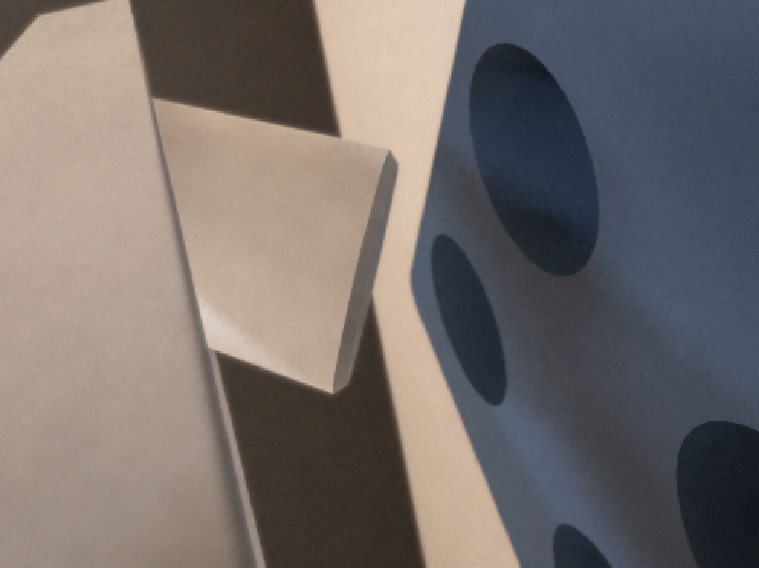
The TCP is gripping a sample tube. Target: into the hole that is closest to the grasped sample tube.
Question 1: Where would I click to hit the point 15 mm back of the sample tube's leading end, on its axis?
[234, 230]
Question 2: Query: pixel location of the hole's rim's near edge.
[585, 137]
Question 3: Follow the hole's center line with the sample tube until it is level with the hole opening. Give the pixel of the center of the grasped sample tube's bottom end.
[591, 232]
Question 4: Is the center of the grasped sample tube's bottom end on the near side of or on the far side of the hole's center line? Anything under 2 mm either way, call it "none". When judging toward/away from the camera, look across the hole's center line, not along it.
near side
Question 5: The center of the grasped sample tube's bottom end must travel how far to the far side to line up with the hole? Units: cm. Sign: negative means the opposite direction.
0.92
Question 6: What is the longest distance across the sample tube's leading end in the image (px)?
226
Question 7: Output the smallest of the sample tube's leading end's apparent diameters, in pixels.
8
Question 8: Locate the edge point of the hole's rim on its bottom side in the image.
[561, 276]
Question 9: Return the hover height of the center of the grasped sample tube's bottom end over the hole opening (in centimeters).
2.15
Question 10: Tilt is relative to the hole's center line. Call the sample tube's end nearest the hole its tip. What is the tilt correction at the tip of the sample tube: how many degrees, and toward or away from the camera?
15° away from the camera
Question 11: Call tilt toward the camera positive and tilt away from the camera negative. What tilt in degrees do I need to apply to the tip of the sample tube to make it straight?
-15°
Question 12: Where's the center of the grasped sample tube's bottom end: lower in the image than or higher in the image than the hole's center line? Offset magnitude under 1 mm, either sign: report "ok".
lower
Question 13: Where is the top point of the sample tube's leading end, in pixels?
[398, 164]
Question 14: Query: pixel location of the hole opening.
[523, 157]
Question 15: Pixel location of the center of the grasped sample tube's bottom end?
[373, 271]
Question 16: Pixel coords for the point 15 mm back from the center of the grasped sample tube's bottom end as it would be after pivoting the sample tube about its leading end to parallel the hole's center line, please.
[228, 297]
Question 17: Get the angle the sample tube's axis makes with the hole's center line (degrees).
30
